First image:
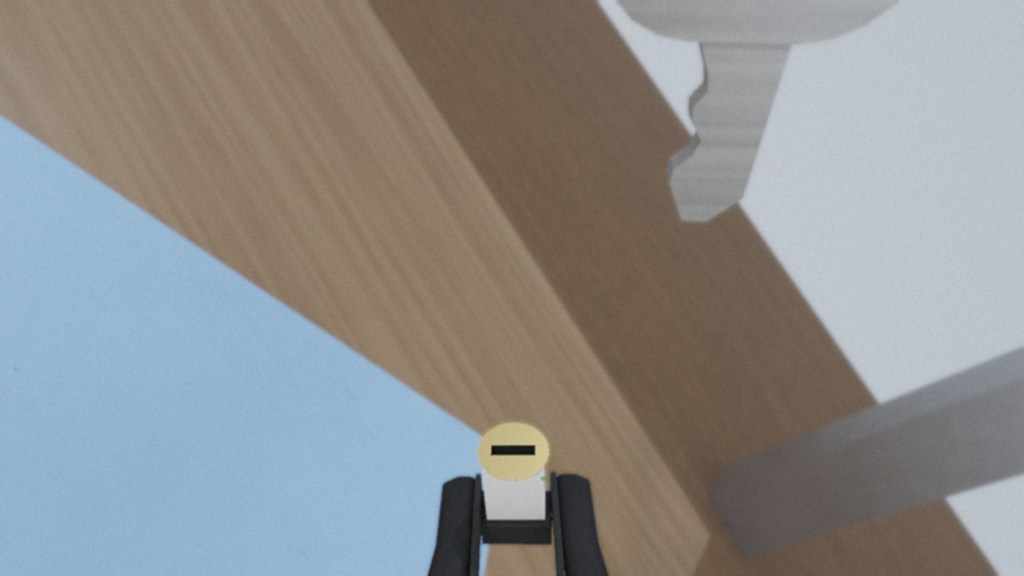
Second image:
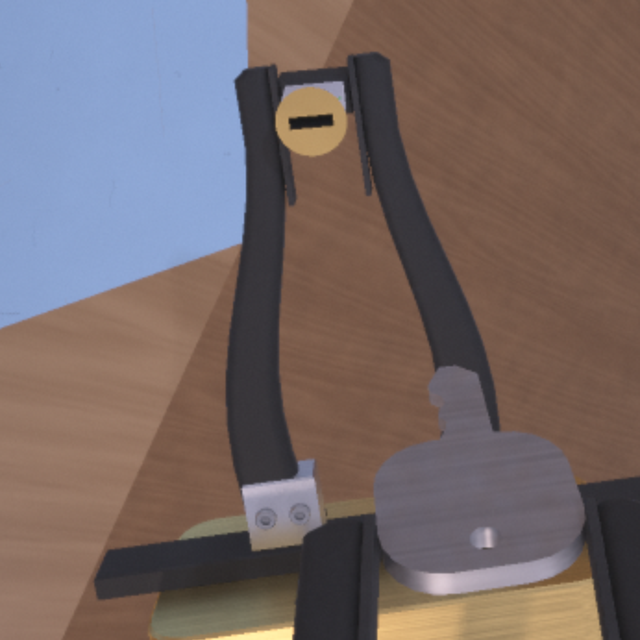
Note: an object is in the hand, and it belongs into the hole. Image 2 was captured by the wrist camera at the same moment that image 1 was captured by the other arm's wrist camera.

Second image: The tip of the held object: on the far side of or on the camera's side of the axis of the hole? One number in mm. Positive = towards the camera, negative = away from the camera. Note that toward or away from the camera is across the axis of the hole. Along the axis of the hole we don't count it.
-20.4

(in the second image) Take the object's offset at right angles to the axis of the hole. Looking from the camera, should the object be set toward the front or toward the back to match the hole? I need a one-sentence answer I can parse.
It should be set toward the front.

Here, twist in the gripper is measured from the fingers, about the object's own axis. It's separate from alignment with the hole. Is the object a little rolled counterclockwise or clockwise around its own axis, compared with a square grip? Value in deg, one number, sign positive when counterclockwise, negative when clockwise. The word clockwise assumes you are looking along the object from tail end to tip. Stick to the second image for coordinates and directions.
-1

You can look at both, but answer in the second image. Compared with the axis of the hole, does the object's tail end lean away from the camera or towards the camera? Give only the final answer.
away

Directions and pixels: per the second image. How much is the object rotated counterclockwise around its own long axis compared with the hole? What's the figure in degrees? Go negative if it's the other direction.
0

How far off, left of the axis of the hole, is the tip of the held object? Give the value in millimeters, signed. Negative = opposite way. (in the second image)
-24.6

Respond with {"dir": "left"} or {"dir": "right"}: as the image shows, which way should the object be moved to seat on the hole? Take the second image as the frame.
{"dir": "left"}

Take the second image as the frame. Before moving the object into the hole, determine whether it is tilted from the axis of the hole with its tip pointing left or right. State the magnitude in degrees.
left, 4°

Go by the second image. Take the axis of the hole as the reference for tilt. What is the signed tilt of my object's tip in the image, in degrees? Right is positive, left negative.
-4°
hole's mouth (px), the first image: (513, 450)
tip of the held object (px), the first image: (692, 215)
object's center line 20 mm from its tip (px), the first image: (741, 23)
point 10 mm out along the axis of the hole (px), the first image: (511, 417)
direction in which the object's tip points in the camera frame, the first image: [-0.01, 0.74, 0.68]
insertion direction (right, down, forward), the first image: [0.04, 0.79, 0.61]
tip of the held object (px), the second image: (447, 372)
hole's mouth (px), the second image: (311, 121)
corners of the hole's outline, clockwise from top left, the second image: (288, 117), (332, 113), (334, 125), (289, 130)
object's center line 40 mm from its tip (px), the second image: (486, 548)
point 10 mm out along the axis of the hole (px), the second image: (308, 135)
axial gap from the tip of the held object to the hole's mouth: 69.2 mm
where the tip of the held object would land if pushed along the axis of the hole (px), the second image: (428, 216)
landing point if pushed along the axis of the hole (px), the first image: (637, 558)

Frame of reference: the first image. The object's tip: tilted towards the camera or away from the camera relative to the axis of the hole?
away
